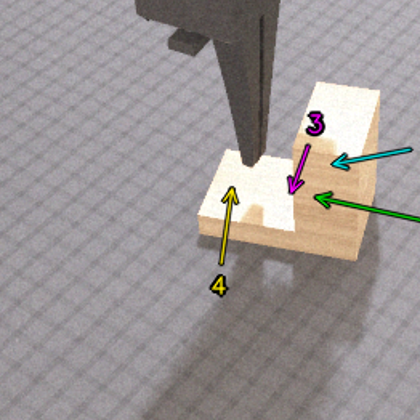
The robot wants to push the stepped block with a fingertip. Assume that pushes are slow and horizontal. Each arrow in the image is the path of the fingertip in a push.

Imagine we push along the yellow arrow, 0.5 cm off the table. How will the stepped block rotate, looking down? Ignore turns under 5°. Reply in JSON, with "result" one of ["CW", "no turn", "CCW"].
{"result": "CW"}
